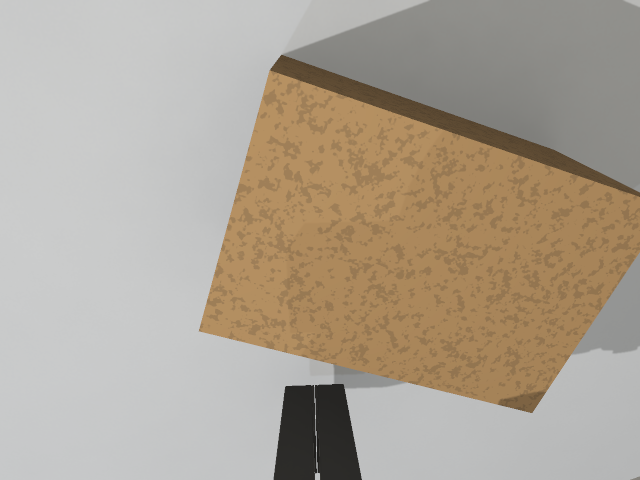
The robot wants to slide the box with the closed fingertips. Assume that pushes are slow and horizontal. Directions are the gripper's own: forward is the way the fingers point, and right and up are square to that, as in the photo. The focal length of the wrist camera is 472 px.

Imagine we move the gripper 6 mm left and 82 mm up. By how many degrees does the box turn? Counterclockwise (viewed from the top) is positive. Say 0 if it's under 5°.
-46
